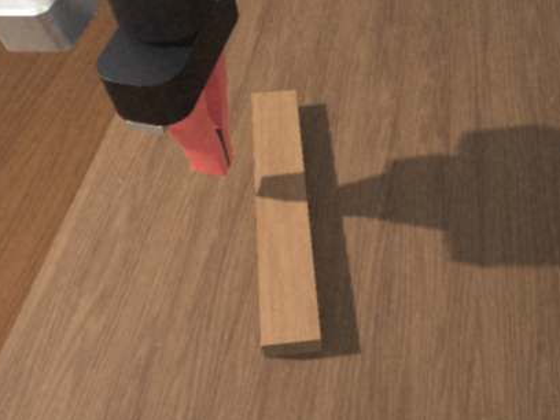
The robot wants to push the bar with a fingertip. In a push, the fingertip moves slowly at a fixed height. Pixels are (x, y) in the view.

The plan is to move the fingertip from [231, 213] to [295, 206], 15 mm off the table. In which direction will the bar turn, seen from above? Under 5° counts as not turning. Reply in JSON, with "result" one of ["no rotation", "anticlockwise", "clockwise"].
{"result": "anticlockwise"}
